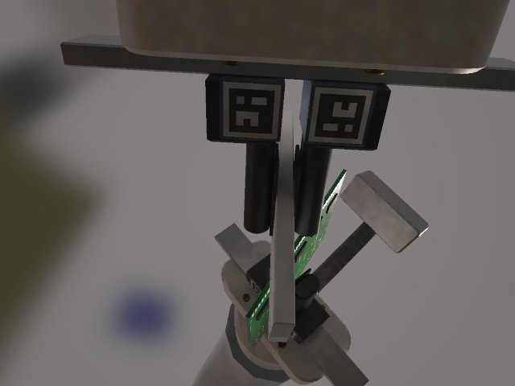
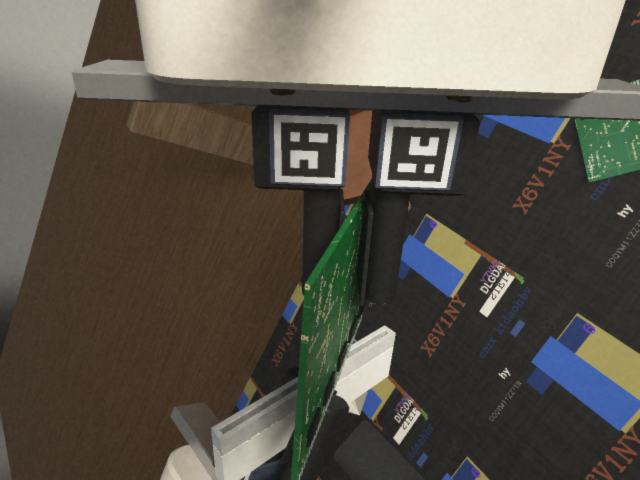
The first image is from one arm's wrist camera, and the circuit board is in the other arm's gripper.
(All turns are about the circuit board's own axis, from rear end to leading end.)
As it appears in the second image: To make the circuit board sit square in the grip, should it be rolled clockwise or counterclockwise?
Counterclockwise
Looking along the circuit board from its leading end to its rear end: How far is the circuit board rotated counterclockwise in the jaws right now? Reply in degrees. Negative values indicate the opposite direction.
17
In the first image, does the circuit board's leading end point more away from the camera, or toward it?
Toward
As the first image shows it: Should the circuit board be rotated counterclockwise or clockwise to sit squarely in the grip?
Clockwise
